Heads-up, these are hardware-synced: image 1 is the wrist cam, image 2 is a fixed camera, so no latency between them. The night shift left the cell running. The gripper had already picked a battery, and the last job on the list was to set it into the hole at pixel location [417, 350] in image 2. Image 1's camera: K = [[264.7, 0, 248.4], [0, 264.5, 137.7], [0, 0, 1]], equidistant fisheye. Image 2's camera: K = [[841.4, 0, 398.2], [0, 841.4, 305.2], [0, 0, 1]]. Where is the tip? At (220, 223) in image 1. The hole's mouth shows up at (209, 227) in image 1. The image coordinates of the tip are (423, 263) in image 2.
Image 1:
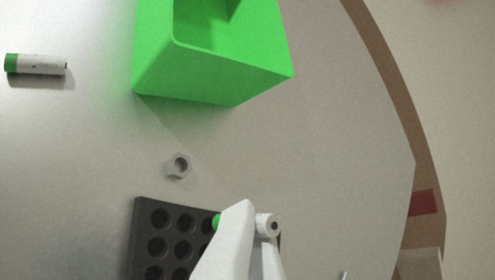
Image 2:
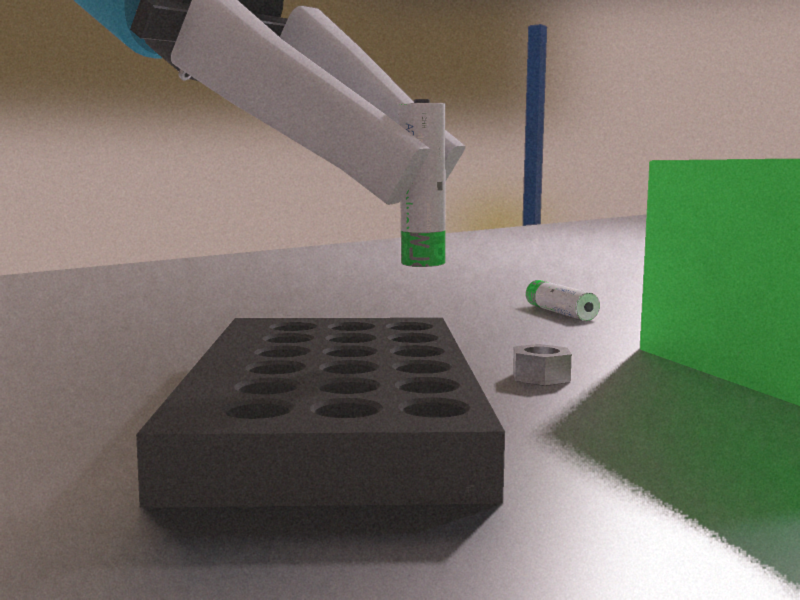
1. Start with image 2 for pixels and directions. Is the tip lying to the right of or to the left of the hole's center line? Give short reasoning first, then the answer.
Tip at (423, 263), hole at (417, 350)
Gap along the axis ≈ 26.6 mm
Pushed straight in, it lands at (422, 345)
Its miss has a component of 5.3 px right
Scale that way ≈ 3.12 px/mm
Offset = 5.3 / 3.12 = 1.7 mm
Answer: Right
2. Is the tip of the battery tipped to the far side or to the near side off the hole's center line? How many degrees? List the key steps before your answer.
If it were straight, the battery would be seen about 84° from end-on
It's seen about 81° from end-on
Its rear end leans 84 - 81 = 3° to the near side, so its tip points to the far side
Answer: 3° to the far side
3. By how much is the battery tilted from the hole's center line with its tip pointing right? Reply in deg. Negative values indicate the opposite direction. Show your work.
Tip at (423, 263)
50 mm back along its center line: (421, 103)
If it were straight, that would be at (425, 103)
The difference has a component of 3.5 px left
At about 3.23 px/mm, that's 3.5 / 3.23 = 1.1 mm
Its rear end leans asin(1.1 / 50) = 1° that way, so its tip points right
Answer: +1
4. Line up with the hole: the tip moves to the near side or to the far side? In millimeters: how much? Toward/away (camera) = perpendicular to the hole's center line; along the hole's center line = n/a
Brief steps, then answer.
Image 2: tip at (423, 263), hole at (417, 350)
Image 1: tip at (220, 223), hole at (209, 227)
Let g be the gap along the axis, d the offset away from image 2's camera, and s the offset to the right in image 2
s ≈ 1.7 mm
In image 2 it looks 27.9 mm out along the axis: 0.98 g + 0.21 d = 27.9
In image 1 it looks 7.0 mm out along the axis: 0.53 g - 0.84 d + 0.13 s = 7.0
Solving: g = 26.6 mm, d = 8.7 mm
Answer: 8.7 mm to the near side
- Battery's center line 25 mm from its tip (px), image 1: (243, 224)
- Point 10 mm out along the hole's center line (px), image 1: (216, 227)
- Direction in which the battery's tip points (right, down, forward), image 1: [-0.69, 0.21, 0.70]
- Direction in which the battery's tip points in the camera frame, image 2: [0.02, 0.98, 0.21]
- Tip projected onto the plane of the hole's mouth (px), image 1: (200, 223)
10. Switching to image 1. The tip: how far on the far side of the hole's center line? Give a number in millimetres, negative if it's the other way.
-8.5
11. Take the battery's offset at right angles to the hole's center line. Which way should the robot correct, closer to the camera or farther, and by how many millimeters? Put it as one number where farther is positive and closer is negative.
+8.5 mm
